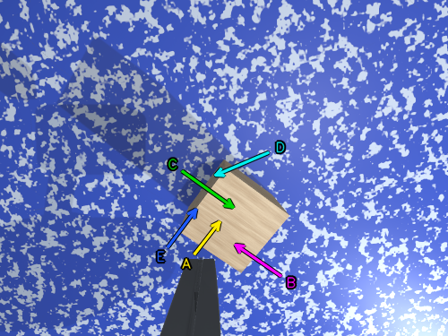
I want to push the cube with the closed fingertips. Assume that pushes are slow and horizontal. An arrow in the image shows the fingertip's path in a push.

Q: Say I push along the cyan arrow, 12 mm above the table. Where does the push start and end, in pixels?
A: From (268, 152) to (215, 175)

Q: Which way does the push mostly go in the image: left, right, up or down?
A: left

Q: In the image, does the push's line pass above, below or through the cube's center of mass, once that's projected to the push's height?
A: Above it

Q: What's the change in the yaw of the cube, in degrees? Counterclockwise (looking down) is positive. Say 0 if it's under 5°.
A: 35
